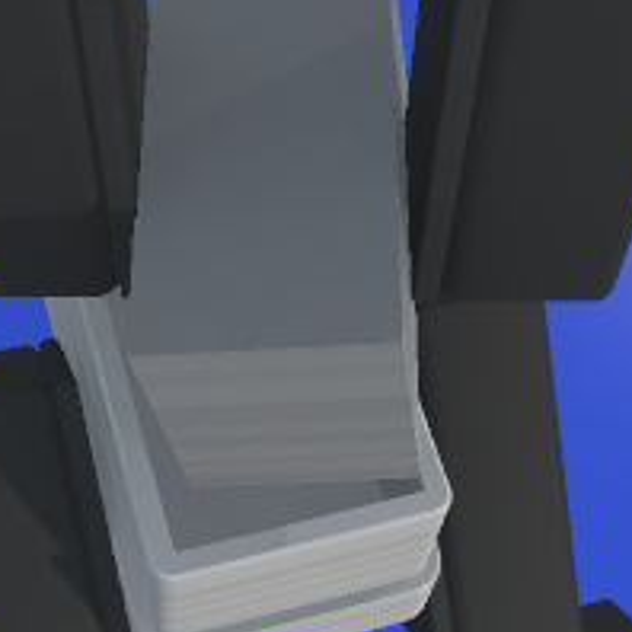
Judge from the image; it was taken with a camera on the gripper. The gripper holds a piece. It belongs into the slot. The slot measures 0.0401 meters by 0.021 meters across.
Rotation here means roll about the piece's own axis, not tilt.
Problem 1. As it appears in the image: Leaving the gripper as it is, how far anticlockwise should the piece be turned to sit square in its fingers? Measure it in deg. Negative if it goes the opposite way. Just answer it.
0
